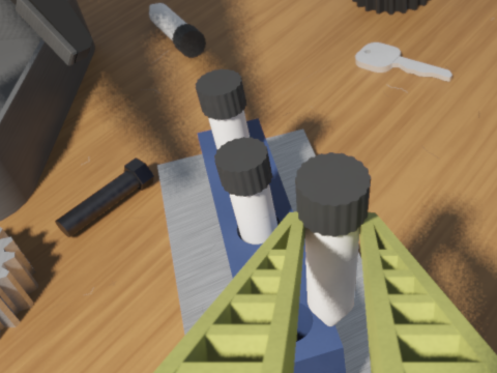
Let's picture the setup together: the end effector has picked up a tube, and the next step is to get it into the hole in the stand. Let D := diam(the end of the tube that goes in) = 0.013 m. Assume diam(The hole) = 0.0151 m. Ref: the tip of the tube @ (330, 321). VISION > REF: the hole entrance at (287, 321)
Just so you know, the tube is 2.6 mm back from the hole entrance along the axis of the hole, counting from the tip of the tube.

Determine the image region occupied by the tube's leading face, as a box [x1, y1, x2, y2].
[325, 316, 336, 326]
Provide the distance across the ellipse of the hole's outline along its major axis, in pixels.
51
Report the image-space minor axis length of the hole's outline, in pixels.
42
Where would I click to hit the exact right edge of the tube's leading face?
(336, 320)
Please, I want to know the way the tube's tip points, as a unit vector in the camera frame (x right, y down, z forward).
[-0.01, 0.63, 0.77]
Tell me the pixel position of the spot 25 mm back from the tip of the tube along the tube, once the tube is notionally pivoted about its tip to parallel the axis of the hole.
(323, 267)
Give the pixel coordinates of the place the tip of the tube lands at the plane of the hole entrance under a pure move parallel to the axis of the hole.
(331, 326)
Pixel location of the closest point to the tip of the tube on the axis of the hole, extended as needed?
(286, 316)
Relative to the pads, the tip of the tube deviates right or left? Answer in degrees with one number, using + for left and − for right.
0.6
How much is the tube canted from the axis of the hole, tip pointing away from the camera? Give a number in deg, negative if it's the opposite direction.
2.9
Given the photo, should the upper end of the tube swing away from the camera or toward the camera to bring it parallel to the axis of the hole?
away
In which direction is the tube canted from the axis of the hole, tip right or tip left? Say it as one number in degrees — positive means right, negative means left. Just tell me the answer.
-4.1
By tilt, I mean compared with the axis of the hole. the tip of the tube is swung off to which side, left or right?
left
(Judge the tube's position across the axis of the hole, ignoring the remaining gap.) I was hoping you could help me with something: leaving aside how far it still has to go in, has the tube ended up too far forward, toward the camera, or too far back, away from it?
forward
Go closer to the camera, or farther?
Farther.
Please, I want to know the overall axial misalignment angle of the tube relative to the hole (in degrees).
5.0
